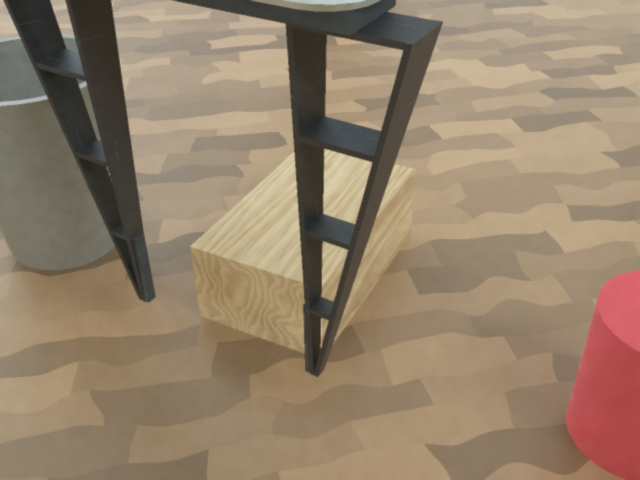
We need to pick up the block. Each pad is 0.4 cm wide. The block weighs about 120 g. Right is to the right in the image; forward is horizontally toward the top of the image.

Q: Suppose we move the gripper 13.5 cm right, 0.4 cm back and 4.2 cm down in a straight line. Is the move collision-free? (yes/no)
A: no
